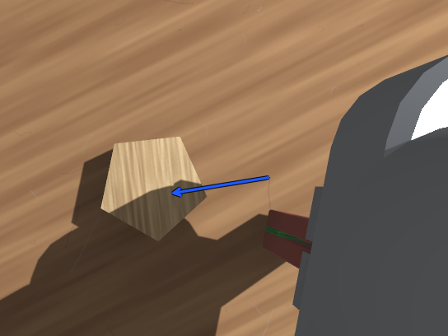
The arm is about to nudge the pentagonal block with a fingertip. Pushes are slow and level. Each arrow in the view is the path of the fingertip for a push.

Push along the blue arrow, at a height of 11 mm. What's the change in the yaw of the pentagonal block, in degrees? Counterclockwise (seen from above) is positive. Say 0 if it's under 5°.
-26
